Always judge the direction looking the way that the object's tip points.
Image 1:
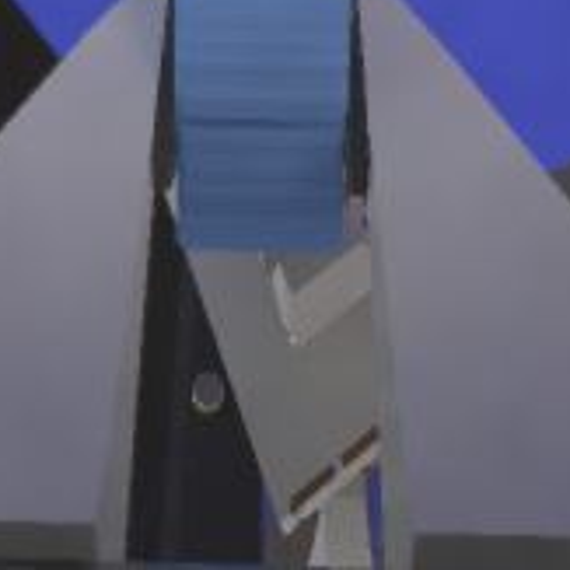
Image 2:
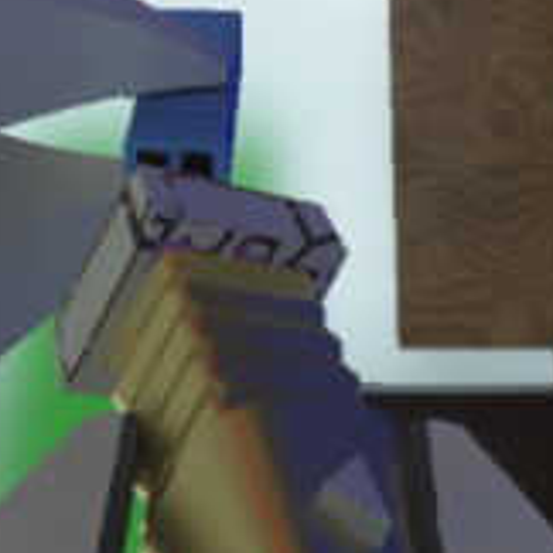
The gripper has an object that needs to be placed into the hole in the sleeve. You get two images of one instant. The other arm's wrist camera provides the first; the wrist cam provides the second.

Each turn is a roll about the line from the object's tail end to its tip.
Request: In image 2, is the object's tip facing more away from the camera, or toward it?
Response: away
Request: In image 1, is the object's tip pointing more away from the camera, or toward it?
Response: toward
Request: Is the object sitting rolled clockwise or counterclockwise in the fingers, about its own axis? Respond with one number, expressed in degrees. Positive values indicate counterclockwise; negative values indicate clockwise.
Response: -27
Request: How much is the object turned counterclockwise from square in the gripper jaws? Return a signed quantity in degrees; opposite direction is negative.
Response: -27
